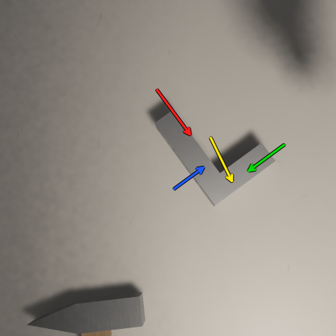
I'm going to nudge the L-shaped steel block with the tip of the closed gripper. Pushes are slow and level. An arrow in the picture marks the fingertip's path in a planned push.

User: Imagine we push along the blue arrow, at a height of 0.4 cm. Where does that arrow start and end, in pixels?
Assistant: From [174, 188] to [203, 167]

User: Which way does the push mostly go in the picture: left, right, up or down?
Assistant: right

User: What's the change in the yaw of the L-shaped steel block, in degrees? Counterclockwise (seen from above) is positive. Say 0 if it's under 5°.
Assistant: 0
